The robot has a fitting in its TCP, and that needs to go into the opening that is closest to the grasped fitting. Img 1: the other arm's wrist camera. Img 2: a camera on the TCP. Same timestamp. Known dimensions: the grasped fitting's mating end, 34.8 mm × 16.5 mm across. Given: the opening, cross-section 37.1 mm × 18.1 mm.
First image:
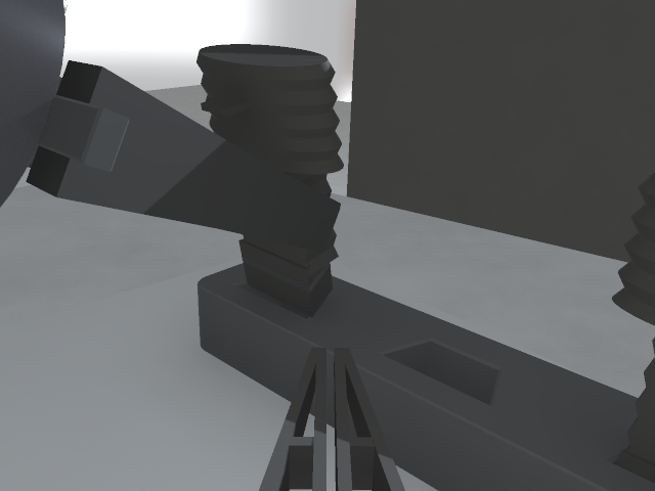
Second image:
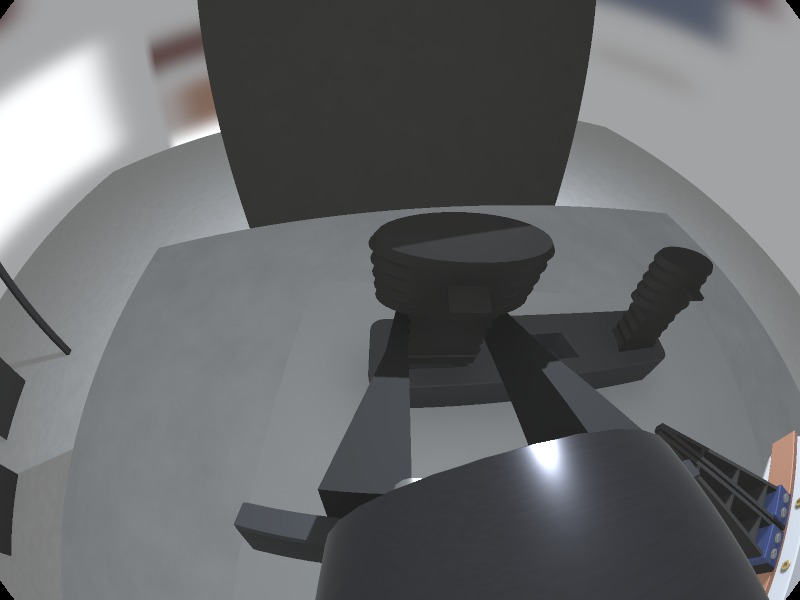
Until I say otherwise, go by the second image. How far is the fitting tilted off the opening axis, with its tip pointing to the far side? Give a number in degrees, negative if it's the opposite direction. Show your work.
If it were straight, the fitting would be seen about 34° from end-on
It's seen about 23° from end-on
Its back end leans 34 - 23 = 11° to the near side, so its tip points to the far side
Final answer: 11
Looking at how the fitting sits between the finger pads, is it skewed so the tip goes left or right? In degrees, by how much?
0°
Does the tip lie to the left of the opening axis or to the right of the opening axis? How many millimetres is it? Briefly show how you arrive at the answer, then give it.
Tip at (438, 349), opening at (430, 352)
Gap along the axis ≈ 1.8 mm
Pushed straight in, it lands at (438, 351)
Its miss has a component of 7.9 px right
Scale that way ≈ 1.89 px/mm
Offset = 7.9 / 1.89 = 4.2 mm
Final answer: right, 4.2 mm
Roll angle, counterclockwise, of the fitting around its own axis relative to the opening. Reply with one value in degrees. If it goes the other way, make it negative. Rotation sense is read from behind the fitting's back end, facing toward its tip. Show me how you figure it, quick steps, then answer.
Across its tip, its midline runs from (408, 349) to (468, 349)
Matched to the opening, that would run from (408, 350) to (468, 348)
So it's rolled about 2° clockwise
Final answer: -2
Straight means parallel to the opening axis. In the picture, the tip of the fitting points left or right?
left
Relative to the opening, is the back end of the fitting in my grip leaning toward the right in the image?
Yes
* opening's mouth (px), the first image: (286, 291)
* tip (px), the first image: (295, 291)
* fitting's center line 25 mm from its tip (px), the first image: (286, 232)
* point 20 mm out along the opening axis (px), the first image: (287, 242)
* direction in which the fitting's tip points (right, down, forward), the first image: [0.10, 0.86, 0.51]
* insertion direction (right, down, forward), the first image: [-0.04, 0.93, 0.37]
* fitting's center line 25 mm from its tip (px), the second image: (444, 329)
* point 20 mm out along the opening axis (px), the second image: (433, 329)
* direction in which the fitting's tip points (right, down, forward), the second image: [0.01, 0.52, 0.85]
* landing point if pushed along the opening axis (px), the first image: (295, 295)
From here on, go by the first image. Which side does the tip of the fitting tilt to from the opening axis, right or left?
right
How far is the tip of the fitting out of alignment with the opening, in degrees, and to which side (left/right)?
8 degrees, right
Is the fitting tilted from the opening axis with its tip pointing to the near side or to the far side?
far side
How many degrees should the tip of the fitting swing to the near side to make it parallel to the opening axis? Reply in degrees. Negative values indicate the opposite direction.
8
